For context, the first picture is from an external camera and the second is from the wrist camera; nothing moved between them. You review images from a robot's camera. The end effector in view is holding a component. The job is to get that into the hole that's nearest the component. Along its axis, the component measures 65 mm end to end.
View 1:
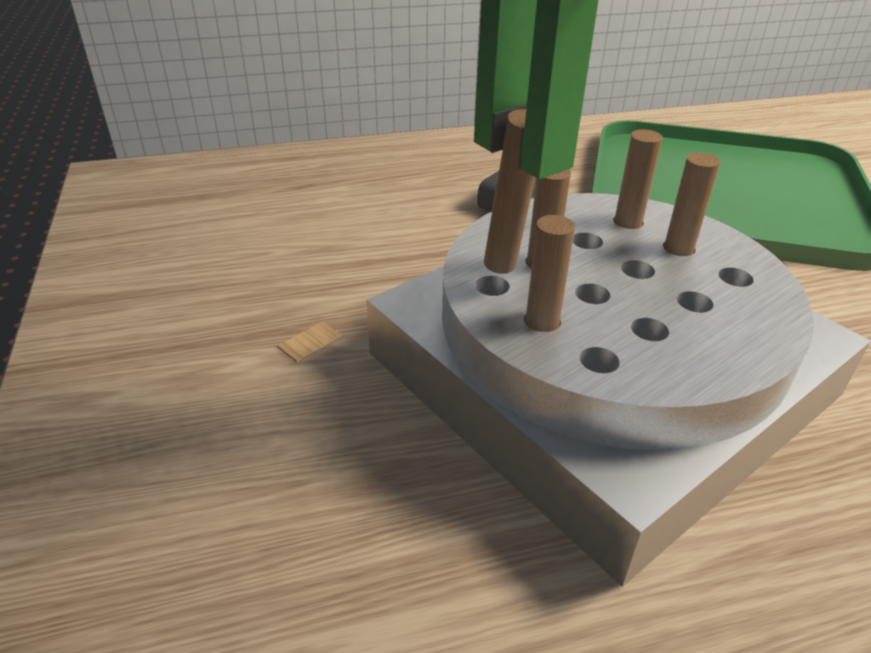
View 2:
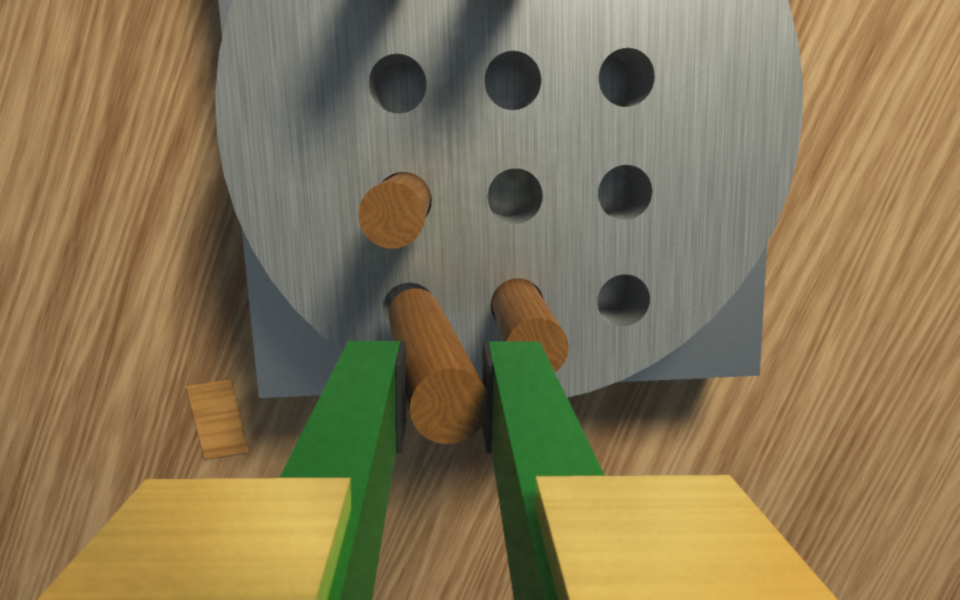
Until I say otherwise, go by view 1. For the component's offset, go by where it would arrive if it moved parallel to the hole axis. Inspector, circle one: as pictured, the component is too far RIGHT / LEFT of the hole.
Right

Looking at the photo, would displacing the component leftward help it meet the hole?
Yes

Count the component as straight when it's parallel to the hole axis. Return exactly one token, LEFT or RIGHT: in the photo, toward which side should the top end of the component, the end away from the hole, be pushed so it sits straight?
LEFT

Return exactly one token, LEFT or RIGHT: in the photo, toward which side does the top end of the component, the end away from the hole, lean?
RIGHT

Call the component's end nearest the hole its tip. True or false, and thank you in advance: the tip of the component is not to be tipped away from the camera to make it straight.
True

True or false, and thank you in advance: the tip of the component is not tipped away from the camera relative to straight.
False

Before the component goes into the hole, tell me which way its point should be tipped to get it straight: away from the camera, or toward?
Toward
